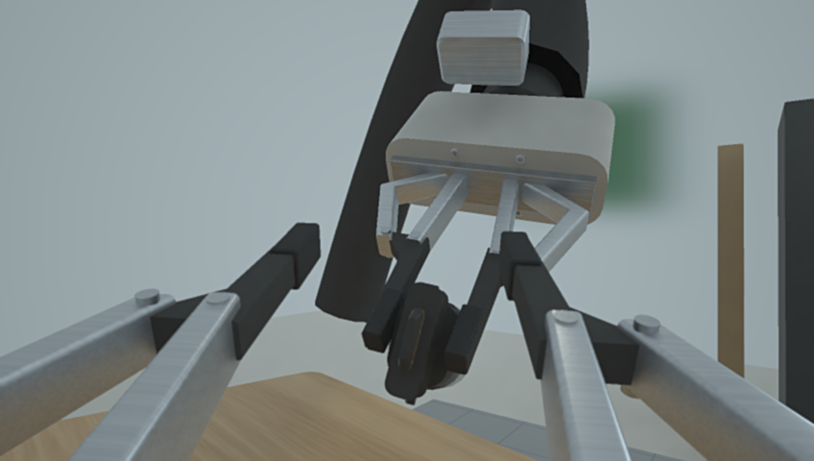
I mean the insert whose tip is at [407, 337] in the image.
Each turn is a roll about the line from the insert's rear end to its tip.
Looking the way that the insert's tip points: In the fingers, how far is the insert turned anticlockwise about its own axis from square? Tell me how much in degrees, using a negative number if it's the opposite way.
1.7
